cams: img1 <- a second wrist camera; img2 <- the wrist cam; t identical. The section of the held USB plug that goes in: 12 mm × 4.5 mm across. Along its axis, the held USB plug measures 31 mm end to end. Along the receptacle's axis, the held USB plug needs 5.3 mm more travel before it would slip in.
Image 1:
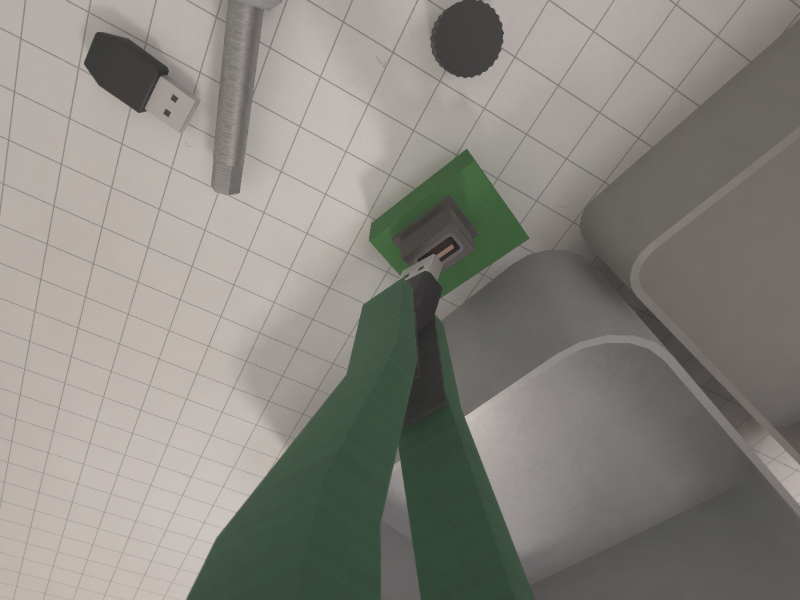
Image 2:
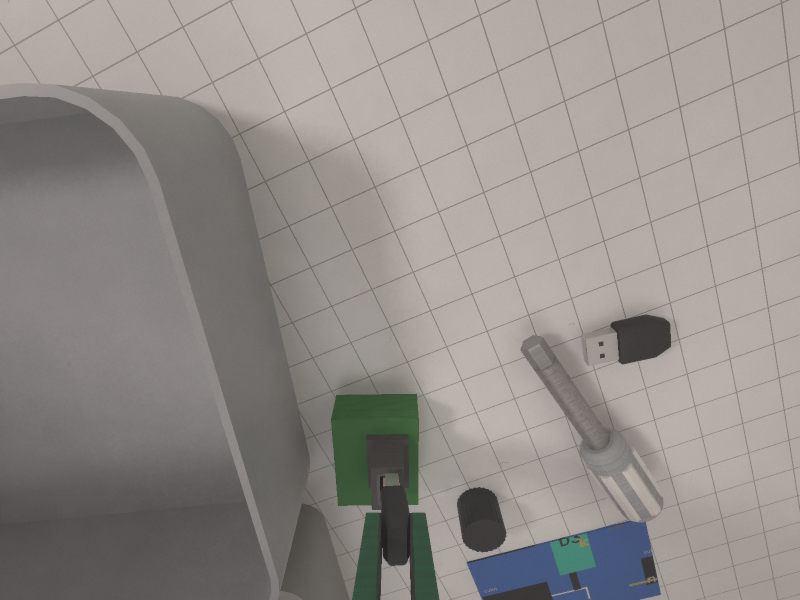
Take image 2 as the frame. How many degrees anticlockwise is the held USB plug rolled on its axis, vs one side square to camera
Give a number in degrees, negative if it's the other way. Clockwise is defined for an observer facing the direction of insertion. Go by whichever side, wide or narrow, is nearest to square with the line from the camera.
-5
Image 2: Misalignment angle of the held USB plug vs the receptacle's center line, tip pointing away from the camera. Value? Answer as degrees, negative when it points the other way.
16
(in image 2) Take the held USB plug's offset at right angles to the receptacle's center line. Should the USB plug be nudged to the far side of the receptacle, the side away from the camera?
Yes
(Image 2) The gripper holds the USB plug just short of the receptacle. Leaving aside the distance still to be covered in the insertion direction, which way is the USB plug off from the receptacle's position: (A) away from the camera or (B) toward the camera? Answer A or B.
B
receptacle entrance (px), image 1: (438, 254)
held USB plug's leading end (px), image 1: (422, 267)
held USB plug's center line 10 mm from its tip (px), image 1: (414, 286)
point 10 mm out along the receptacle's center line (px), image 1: (441, 268)
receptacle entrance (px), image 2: (387, 490)
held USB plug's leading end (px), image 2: (391, 489)
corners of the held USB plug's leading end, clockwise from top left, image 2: (384, 473), (398, 472), (398, 506), (385, 506)
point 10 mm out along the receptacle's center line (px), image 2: (387, 512)
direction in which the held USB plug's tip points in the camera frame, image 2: [-0.06, -0.09, 0.99]
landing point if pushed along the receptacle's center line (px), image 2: (391, 478)
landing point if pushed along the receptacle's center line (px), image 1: (421, 259)
